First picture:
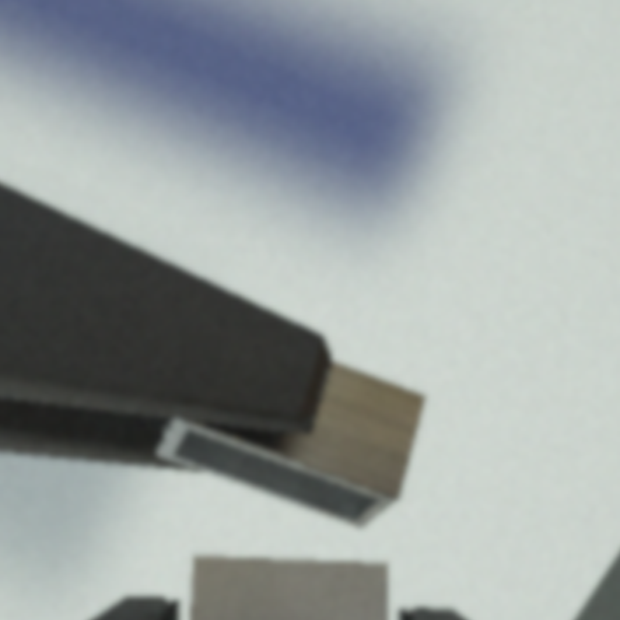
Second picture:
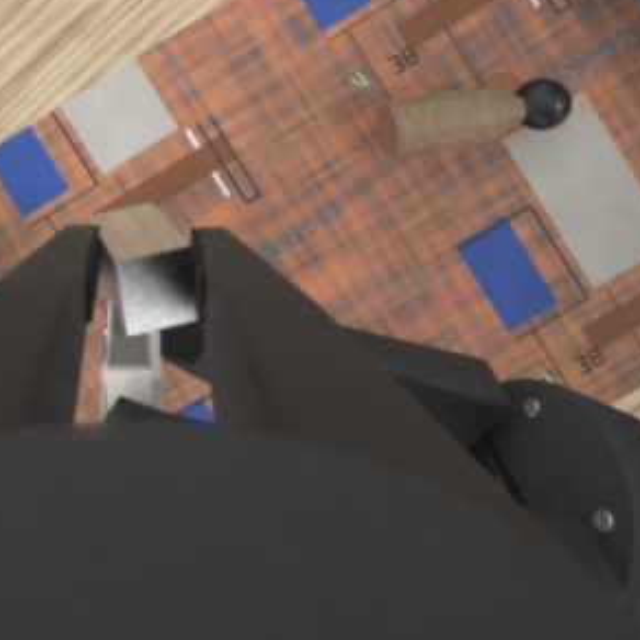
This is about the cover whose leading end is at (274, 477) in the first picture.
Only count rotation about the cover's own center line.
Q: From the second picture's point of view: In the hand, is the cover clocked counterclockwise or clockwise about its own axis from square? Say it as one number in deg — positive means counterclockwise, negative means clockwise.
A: 14

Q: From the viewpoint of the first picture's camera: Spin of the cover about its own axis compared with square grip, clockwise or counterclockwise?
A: clockwise

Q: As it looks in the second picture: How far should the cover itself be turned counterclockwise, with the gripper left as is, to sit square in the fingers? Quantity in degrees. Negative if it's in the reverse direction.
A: -14

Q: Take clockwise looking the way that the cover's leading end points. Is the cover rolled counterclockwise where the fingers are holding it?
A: yes
